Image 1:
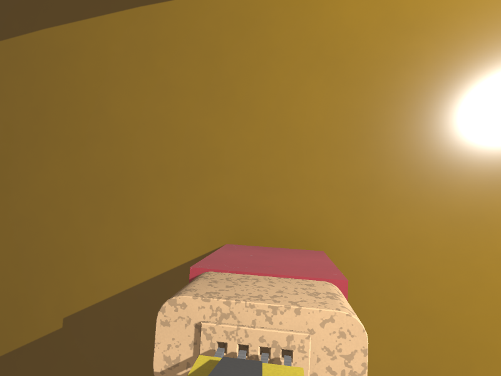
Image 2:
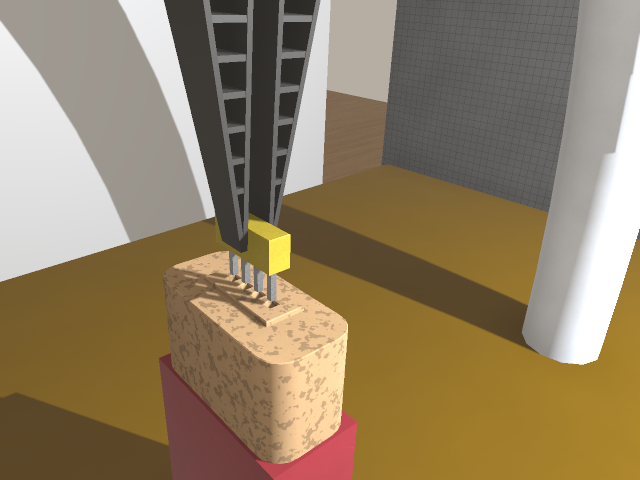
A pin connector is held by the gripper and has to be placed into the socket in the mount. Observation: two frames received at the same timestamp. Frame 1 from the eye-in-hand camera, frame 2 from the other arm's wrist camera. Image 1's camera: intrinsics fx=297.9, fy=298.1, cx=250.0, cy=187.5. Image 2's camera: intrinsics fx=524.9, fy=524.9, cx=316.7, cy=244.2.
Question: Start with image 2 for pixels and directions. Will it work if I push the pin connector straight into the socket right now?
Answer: Yes. It's lined up and straight, so slide it straight in.
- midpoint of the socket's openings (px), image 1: (253, 352)
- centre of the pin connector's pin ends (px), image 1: (253, 355)
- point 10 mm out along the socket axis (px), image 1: (250, 366)
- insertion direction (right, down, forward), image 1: [0.12, 0.06, 0.99]
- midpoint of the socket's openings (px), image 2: (251, 290)
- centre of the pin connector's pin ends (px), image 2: (252, 285)
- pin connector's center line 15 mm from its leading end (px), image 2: (251, 250)
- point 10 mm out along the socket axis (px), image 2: (251, 266)
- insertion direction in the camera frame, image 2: [-0.04, 0.90, 0.44]
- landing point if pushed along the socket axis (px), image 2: (252, 290)
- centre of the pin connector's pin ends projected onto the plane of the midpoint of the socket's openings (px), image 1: (254, 352)

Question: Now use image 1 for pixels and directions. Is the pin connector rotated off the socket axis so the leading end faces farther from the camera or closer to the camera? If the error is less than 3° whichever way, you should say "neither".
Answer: neither
